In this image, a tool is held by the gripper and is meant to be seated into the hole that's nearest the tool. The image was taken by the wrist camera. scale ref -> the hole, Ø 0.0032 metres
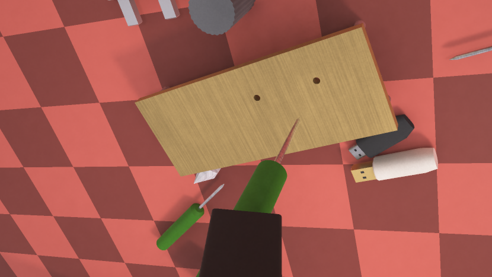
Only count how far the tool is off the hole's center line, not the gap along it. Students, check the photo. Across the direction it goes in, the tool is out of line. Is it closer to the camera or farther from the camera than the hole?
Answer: Closer
